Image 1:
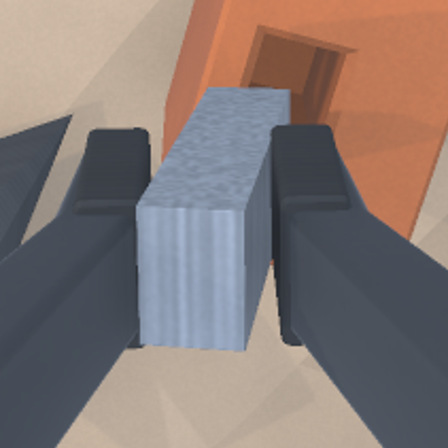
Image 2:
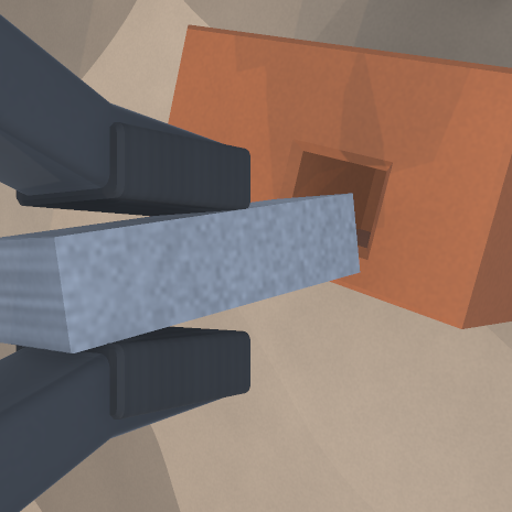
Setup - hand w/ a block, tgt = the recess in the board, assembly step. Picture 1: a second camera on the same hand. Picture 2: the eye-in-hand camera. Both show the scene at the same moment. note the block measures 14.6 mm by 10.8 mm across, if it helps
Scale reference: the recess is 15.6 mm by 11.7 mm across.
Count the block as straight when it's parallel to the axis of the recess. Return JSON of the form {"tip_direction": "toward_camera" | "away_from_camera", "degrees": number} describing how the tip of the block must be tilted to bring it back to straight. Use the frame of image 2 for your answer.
{"tip_direction": "away_from_camera", "degrees": 4}

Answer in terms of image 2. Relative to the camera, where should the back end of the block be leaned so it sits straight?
Toward the camera

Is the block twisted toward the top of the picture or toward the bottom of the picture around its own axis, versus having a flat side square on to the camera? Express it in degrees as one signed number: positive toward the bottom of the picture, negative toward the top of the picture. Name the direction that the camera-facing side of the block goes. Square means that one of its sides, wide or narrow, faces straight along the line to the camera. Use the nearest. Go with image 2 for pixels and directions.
7

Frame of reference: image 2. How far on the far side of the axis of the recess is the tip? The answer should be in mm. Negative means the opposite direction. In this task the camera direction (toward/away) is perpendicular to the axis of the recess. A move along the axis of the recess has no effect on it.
-4

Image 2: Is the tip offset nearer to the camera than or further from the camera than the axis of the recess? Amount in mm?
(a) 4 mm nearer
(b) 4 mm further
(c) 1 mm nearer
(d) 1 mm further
a

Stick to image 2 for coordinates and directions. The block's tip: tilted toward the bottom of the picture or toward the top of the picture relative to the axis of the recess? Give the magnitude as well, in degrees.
10° up

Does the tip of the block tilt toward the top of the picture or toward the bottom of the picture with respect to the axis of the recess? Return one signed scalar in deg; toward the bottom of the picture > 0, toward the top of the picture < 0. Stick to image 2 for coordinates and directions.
-10

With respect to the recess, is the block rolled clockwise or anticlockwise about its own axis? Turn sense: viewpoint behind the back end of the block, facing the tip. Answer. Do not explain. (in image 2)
anticlockwise

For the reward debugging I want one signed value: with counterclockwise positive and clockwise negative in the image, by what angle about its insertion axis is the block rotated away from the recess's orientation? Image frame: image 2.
17°
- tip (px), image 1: [249, 141]
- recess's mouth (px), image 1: [290, 98]
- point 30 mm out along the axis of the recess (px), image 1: [308, 194]
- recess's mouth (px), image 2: [329, 197]
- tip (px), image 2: [315, 234]
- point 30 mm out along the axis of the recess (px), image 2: [192, 177]
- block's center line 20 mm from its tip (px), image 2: [211, 255]
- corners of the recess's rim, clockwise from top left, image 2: [297, 149], [381, 170], [362, 248], [280, 222]
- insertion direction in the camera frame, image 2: [0.59, 0.00, 0.80]
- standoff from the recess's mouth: 8 mm
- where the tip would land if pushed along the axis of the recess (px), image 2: [344, 236]
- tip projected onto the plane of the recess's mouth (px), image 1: [247, 118]
